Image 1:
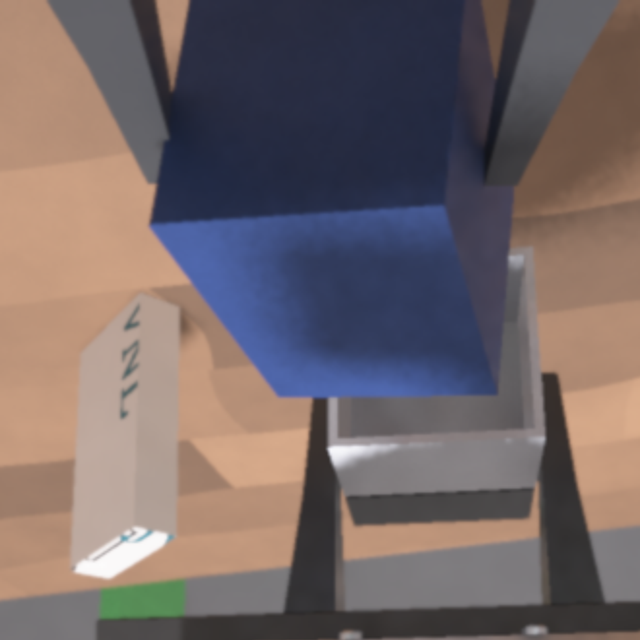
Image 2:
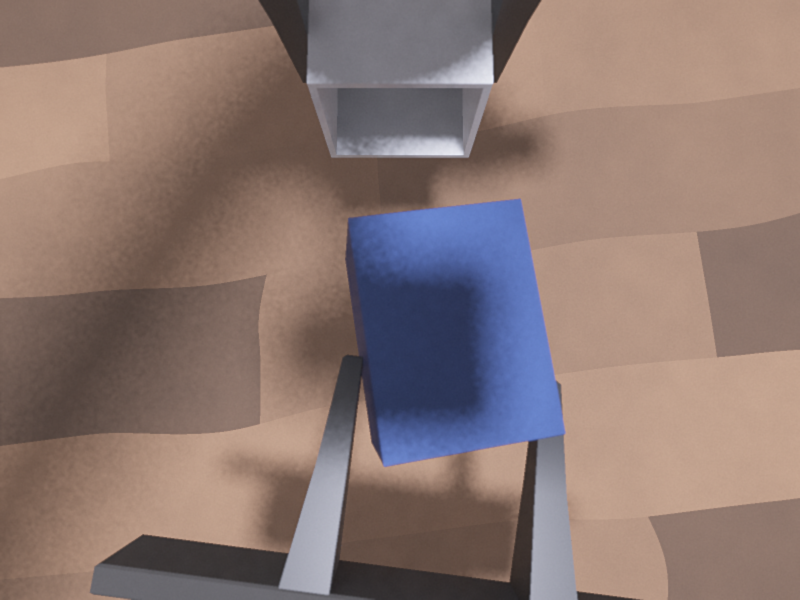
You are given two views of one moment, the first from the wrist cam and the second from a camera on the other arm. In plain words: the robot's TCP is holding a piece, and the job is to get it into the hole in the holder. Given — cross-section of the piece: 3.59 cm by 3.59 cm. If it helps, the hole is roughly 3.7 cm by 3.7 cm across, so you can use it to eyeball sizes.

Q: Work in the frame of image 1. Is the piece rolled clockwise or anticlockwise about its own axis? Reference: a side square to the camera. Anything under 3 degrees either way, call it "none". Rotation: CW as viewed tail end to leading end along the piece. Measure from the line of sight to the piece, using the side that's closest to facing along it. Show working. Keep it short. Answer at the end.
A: Across its leading end, its midline runs from (292,299) to (506,291)
Square to the camera, that would run from (296,341) to (499,248)
So it's rolled about 25° clockwise
Final answer: clockwise
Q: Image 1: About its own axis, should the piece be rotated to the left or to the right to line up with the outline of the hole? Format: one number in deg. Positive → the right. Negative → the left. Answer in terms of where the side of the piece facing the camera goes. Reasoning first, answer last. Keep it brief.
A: Across its leading end, its midline runs from (292,299) to (506,291)
Matched to the hole, that would run from (291,311) to (506,278)
So it's rolled about 7° to the left
Final answer: 7
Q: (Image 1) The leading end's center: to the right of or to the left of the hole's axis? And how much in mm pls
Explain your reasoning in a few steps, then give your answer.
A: Leading end at (396,295), hole at (432,345)
Gap along the axis ≈ 29.8 mm
Pushed straight in, it lands at (406,379)
Its miss has a component of 29.2 px to the left
Scale that way ≈ 5.22 px/mm
Offset = 29.2 / 5.22 = 5.6 mm
Final answer: 5.6 mm left
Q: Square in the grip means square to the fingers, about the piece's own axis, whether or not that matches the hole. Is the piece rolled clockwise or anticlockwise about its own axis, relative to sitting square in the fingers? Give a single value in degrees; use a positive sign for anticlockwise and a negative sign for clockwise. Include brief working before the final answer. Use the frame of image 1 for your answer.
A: Across its leading end, its midline runs from (292,299) to (506,291)
Square in the fingers, that would run from (291,311) to (506,279)
So it's rolled about 7° clockwise
Final answer: -7
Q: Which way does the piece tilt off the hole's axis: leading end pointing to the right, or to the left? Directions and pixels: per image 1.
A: right
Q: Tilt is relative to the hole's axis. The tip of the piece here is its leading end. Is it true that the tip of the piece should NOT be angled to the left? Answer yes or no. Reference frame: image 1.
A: no
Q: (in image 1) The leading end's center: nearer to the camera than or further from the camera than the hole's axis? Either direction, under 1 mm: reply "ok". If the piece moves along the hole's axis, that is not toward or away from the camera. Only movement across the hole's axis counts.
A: nearer
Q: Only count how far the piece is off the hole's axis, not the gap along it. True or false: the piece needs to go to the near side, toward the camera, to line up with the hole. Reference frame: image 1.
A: False
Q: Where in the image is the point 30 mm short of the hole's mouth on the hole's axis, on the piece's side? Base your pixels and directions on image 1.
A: (426,254)
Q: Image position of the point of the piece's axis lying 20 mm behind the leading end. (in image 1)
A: (366,223)
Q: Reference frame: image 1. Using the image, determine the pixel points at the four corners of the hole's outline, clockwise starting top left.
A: (336,267), (524,254), (535,428), (337,438)
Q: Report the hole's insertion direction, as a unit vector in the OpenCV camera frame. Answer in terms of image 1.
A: [0.11, 0.27, 0.96]
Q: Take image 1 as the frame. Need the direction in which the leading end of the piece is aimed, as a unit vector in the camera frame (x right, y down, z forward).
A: [0.26, 0.26, 0.93]
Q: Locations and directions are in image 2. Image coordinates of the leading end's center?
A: (422,232)
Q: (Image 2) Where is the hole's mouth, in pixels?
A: (399,126)
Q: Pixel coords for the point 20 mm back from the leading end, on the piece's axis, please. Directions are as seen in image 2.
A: (435,315)
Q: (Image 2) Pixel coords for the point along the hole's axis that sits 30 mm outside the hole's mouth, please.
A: (399,240)
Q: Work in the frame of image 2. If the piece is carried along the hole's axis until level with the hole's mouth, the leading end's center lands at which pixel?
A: (421,112)
